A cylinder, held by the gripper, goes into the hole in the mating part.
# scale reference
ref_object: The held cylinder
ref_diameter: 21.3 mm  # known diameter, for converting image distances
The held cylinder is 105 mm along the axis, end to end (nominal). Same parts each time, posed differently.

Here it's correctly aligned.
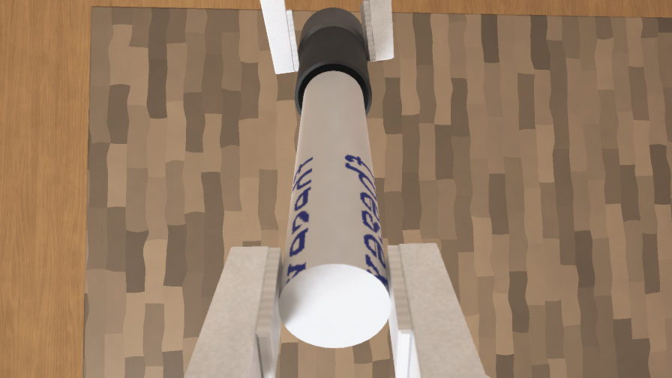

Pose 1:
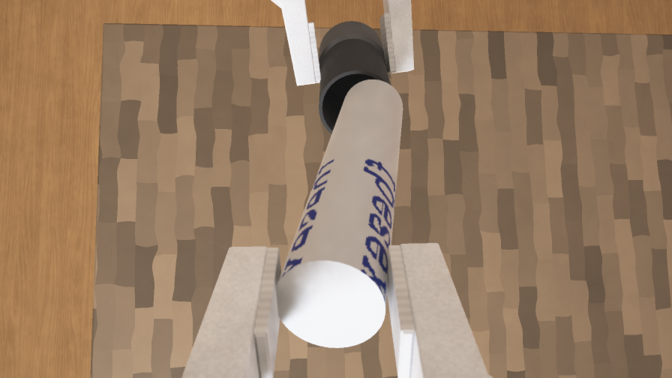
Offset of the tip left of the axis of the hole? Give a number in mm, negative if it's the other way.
-5.6
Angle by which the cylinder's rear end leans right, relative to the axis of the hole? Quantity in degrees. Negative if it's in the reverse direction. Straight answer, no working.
-8
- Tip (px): (372, 108)
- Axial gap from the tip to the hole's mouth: 2.6 mm

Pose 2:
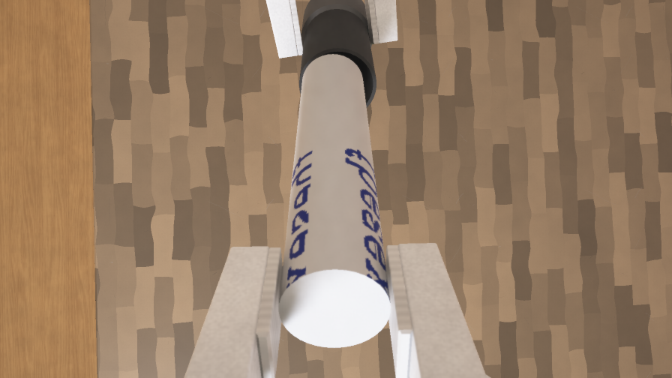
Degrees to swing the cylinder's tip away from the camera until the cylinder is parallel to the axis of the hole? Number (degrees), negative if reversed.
0
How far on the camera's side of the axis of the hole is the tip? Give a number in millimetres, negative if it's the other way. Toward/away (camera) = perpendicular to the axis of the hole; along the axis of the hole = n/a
2.9
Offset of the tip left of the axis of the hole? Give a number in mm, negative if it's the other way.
1.8
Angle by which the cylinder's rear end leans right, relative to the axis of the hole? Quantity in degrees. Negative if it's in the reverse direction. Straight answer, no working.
0
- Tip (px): (332, 83)
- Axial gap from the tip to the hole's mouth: 4.6 mm

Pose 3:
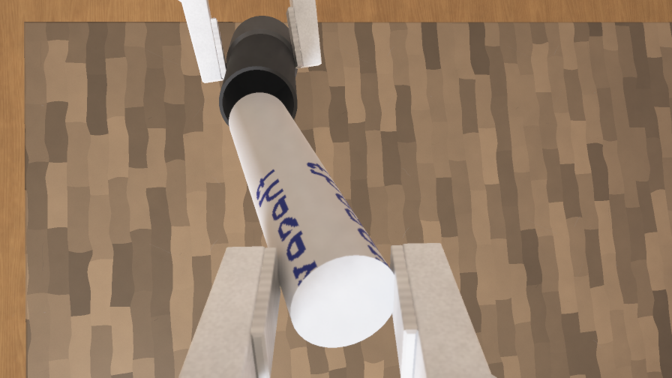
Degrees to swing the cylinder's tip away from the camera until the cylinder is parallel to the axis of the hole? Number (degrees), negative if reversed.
-5
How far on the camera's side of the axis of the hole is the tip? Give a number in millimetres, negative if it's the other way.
-5.0
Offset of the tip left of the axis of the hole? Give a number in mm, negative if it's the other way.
-0.8
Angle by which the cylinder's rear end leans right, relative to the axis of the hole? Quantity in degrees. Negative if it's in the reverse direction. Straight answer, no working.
10
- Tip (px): (259, 121)
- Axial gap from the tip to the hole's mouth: 3.8 mm

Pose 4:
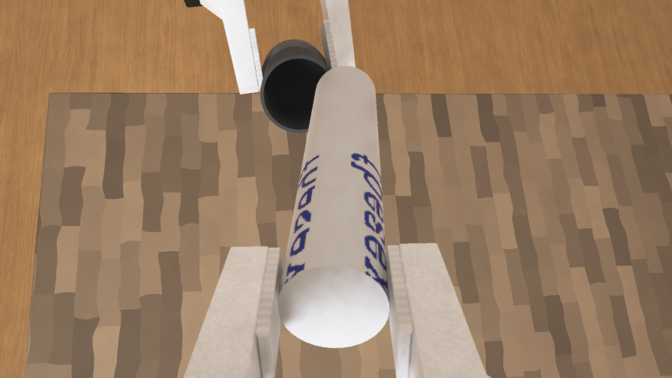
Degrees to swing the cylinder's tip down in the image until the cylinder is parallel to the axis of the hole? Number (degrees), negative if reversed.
14
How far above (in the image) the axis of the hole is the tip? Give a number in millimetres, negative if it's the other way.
0.3
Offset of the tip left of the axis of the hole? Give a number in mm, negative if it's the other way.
-16.2
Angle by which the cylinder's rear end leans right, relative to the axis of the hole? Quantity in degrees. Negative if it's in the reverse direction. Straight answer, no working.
-7
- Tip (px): (345, 94)
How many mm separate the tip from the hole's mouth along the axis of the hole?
Unclear when looking along the axis: roughly 0 to 13 mm. A side view would settle it.

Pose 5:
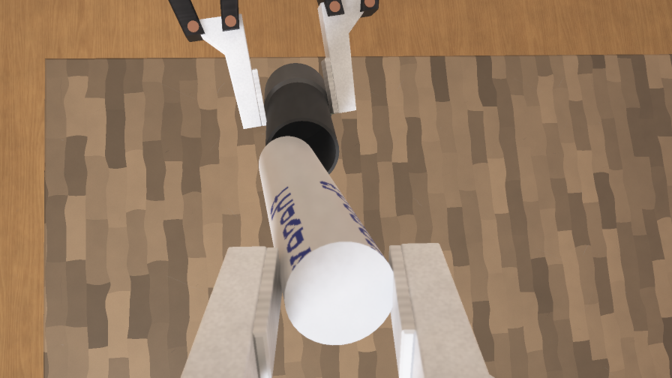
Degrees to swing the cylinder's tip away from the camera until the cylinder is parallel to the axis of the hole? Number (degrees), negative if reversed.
-11
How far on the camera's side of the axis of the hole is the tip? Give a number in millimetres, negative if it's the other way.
-2.6
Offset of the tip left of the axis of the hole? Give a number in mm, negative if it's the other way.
5.8
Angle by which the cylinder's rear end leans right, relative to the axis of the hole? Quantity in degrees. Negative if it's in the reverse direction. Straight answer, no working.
5
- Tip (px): (287, 164)
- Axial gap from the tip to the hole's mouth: 3.9 mm

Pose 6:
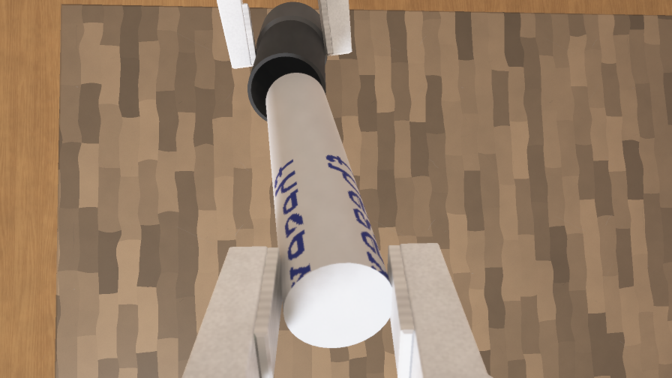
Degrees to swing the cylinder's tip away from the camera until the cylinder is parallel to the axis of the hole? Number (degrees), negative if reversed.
-1
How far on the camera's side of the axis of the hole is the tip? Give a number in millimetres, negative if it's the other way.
-2.5
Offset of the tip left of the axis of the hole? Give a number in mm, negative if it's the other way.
-3.6
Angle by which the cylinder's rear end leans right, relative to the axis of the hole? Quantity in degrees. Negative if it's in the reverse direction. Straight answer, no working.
6
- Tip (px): (296, 101)
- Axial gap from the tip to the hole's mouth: 2.3 mm
